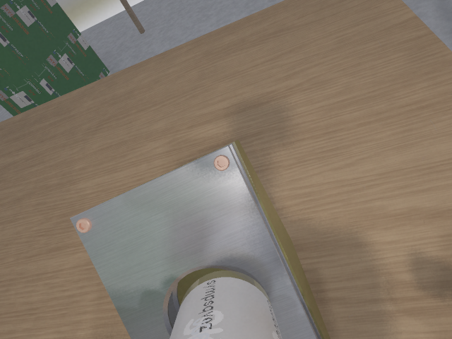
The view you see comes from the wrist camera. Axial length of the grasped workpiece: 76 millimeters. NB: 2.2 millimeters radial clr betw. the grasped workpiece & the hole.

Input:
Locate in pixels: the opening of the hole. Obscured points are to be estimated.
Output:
(214, 315)
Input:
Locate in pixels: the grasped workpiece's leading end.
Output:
(225, 314)
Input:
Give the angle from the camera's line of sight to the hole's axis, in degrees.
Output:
34°
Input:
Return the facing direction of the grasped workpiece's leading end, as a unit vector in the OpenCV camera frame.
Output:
[0.00, -0.02, 1.00]
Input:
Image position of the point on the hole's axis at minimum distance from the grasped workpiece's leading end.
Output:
(211, 325)
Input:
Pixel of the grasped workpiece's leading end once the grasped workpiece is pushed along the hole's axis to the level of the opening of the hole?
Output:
(227, 304)
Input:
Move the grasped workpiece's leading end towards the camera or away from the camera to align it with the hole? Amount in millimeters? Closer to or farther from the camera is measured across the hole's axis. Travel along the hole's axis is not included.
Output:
Away, 6.4 mm
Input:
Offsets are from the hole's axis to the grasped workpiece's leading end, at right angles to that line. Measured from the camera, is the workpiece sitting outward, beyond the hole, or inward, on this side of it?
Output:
Inward
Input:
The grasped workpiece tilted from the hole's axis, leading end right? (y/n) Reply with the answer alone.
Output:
No
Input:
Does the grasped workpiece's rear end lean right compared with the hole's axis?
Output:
Yes
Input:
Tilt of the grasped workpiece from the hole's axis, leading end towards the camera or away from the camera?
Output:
Away
